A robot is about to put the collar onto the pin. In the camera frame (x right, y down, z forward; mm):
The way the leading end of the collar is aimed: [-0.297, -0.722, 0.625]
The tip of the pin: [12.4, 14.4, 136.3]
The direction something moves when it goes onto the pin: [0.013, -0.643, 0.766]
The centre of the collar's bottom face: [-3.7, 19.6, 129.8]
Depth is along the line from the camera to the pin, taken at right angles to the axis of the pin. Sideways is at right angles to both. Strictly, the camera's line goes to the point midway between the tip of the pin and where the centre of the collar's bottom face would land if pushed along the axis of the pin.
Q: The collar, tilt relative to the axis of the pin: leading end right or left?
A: left
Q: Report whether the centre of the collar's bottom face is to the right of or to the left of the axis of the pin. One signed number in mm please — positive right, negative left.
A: -16.0
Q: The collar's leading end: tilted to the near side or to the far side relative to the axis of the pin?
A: near side
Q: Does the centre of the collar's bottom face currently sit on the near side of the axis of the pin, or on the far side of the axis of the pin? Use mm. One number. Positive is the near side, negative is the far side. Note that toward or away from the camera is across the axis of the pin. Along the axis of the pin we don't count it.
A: 0.7
